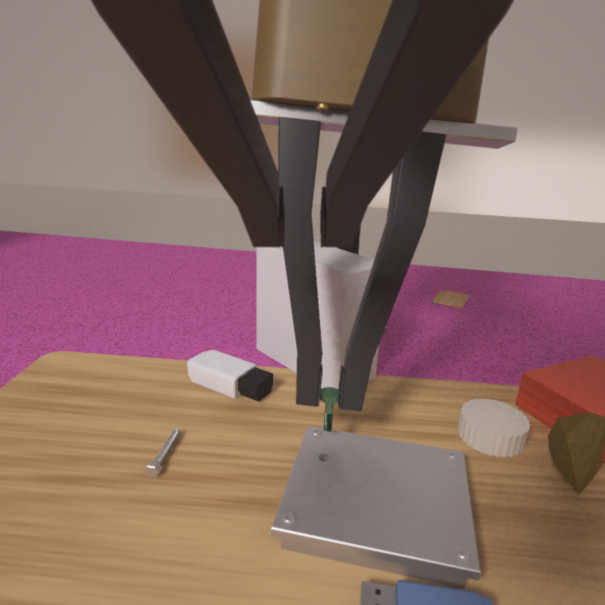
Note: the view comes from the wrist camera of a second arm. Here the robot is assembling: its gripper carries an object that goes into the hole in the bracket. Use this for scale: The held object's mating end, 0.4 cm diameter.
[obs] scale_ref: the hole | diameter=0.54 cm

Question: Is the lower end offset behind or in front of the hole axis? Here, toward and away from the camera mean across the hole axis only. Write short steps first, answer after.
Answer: Lower end at (327, 429), hole at (324, 457)
Gap along the axis ≈ 6.2 mm
Pushed straight in, it lands at (327, 440)
Its miss has a component of 17.1 px away from the viewer
Scale that way ≈ 1.4 px/mm
Offset = 17.1 / 1.4 = 12.2 mm
Answer: Behind
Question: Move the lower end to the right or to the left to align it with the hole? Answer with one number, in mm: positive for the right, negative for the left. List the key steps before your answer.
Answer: Lower end at (327, 429), hole at (324, 457)
Gap along the axis ≈ 6.2 mm
Pushed straight in, it lands at (327, 440)
Its miss has a component of 1.4 px to the right
Scale that way ≈ 2.16 px/mm
Offset = 1.4 / 2.16 = 0.6 mm
Answer: -0.6
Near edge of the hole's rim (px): (324, 461)
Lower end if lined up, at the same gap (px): (325, 446)
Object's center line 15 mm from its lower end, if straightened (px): (329, 402)
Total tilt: 2°
